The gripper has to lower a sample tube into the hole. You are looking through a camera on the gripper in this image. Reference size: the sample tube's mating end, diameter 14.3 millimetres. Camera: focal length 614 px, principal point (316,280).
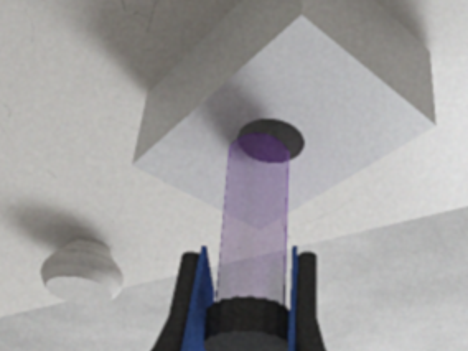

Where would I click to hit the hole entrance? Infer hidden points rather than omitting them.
(271,141)
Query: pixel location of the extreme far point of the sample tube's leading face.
(257,168)
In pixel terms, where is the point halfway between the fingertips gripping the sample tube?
(252,270)
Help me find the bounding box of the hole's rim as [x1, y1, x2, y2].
[237, 118, 304, 163]
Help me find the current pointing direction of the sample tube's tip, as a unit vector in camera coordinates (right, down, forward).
[0.00, -0.88, 0.47]
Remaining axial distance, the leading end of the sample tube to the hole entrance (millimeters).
1.2 mm
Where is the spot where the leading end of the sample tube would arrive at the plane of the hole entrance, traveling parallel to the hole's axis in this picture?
(259,147)
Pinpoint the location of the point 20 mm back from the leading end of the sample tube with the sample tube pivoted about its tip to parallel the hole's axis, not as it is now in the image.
(252,222)
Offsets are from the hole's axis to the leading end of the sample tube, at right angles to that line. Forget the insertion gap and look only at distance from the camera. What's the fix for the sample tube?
Move it toward the camera.
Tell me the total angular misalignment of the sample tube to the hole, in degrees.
1.7
